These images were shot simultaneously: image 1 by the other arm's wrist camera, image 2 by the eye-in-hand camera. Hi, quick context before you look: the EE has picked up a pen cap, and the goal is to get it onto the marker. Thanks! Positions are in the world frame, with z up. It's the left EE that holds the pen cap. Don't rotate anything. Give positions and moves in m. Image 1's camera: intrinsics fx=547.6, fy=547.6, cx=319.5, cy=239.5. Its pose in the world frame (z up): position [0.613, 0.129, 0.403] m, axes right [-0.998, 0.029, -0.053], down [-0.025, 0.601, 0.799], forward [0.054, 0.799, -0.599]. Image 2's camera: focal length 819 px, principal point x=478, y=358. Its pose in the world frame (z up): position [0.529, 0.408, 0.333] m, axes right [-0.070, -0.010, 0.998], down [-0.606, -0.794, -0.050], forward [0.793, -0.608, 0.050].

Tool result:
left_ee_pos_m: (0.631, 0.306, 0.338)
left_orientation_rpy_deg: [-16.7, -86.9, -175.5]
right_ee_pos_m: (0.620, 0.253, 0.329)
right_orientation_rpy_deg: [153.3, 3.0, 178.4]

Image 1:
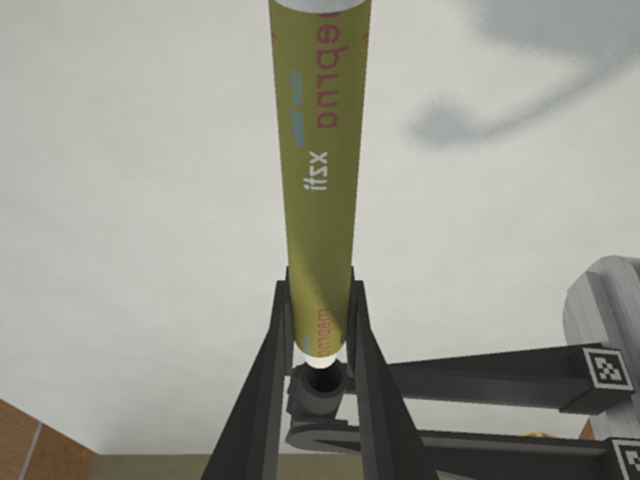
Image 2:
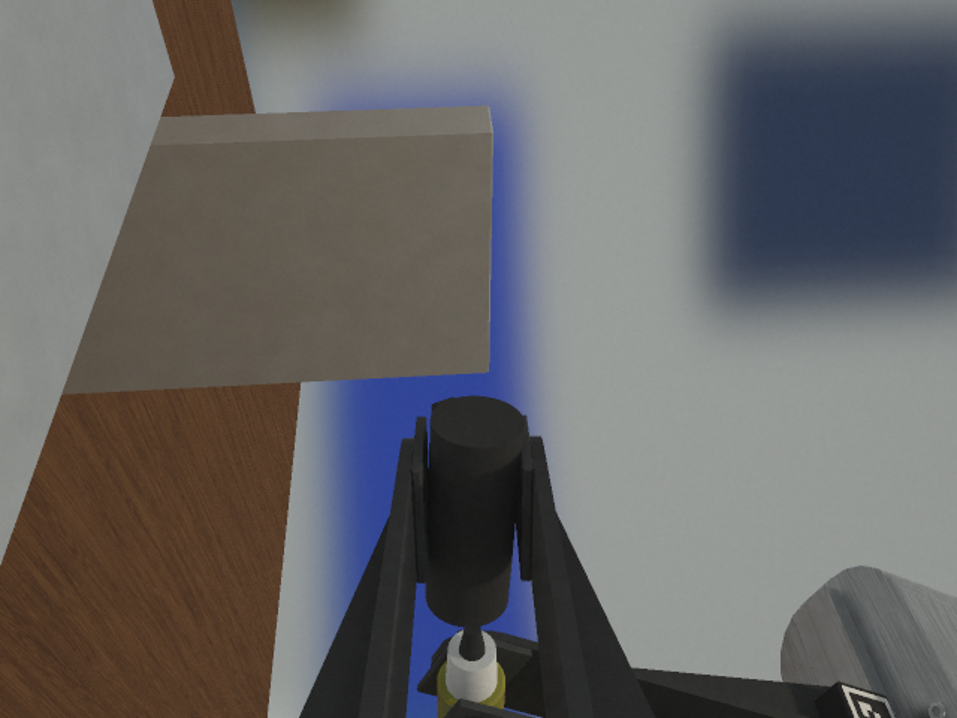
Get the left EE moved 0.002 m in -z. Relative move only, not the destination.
(0.000, 0.000, -0.002)
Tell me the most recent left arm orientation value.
[-16.7, -86.9, -175.5]
